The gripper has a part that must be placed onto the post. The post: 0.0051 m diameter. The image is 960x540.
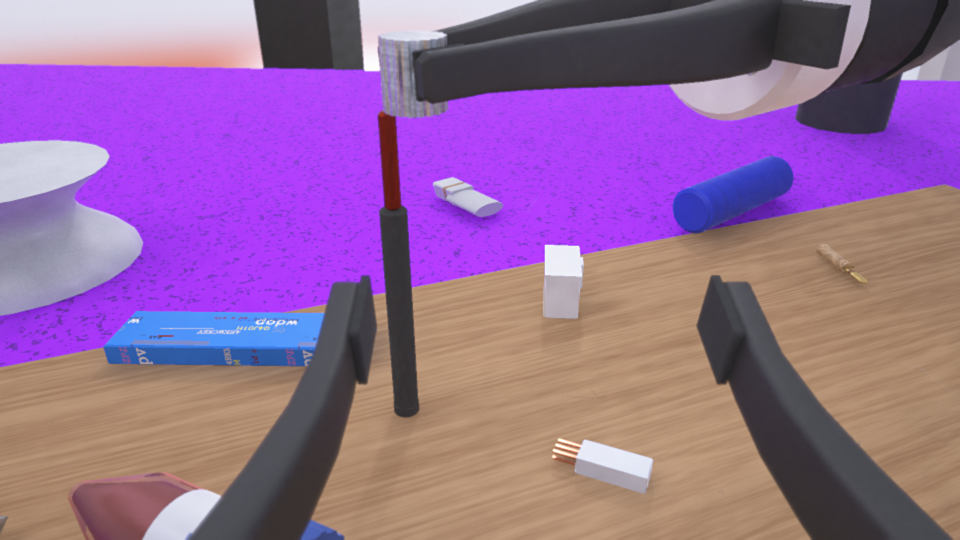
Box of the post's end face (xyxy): [380, 109, 392, 112]
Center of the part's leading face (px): [415, 109]
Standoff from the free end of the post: 0.1 mm

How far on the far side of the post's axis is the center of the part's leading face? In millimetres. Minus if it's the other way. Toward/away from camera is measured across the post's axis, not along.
0.0
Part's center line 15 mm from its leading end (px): [413, 52]
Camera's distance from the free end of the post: 18.7 cm
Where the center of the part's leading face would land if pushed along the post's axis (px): [415, 109]
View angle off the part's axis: 76.0 degrees
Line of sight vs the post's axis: 75.9 degrees
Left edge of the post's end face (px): [380, 111]
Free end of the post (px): [386, 110]
